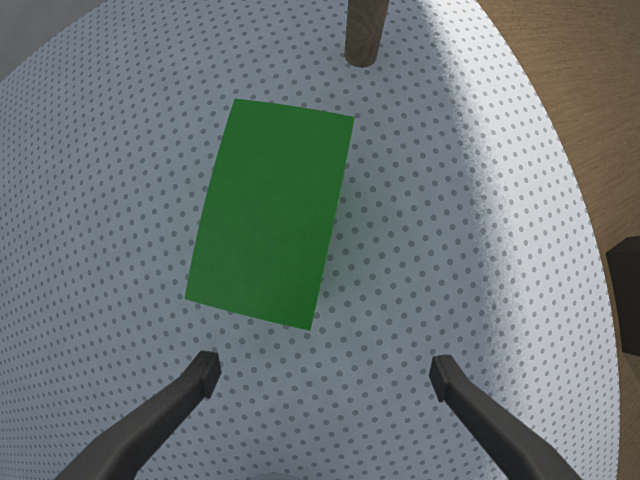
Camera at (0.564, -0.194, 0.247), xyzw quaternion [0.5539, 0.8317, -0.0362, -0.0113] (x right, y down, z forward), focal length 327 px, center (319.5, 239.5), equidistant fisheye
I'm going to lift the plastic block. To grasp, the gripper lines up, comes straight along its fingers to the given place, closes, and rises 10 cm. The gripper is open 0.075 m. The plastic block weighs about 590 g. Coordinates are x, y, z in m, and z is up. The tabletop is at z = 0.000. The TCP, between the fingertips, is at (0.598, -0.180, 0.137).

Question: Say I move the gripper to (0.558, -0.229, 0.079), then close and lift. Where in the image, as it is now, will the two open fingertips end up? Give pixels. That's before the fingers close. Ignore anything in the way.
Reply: (202, 226) and (341, 227)

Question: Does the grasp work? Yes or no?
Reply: Yes

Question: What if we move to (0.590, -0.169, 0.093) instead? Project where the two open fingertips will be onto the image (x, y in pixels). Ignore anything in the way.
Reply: (275, 331) and (429, 331)

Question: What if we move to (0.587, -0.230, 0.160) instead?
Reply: (83, 279) and (309, 292)
